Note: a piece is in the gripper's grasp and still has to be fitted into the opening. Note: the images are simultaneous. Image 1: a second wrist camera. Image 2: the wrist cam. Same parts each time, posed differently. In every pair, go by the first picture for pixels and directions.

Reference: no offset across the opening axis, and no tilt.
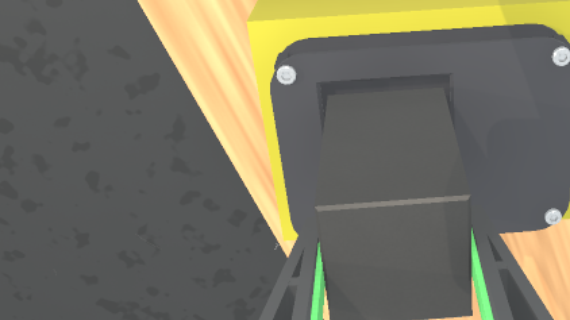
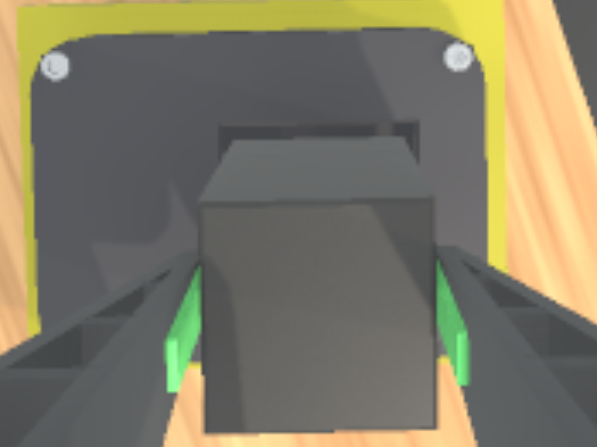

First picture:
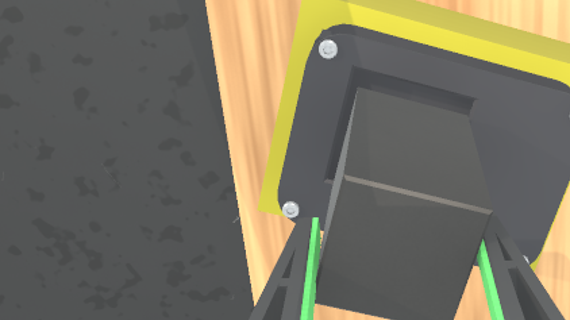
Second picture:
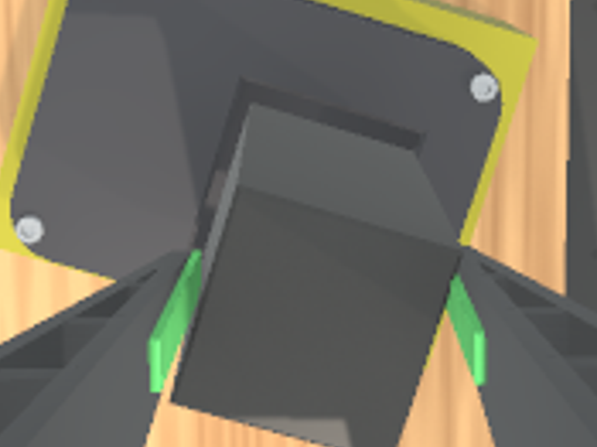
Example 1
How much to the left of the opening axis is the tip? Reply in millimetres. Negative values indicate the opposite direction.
0
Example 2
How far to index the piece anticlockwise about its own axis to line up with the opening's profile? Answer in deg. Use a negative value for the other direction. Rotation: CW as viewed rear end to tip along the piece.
0.0
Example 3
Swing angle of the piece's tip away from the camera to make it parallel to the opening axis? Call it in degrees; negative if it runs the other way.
0.0

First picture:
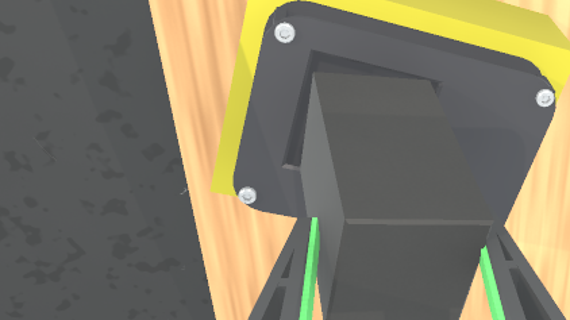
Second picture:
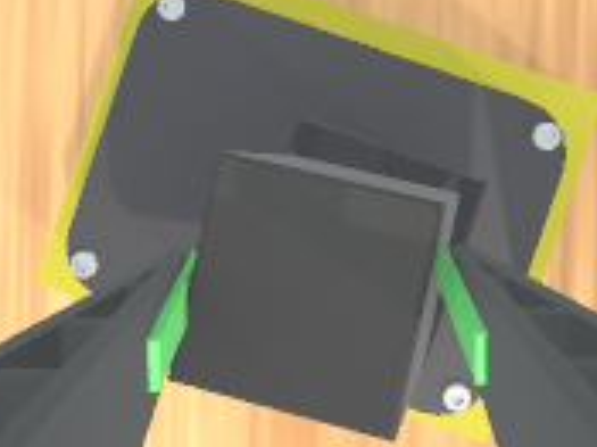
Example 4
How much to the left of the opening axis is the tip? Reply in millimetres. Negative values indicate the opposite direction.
-1
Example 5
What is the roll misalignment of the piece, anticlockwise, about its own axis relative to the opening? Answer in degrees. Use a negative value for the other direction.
6.7
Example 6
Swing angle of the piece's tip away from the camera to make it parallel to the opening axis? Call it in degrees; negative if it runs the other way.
6.7
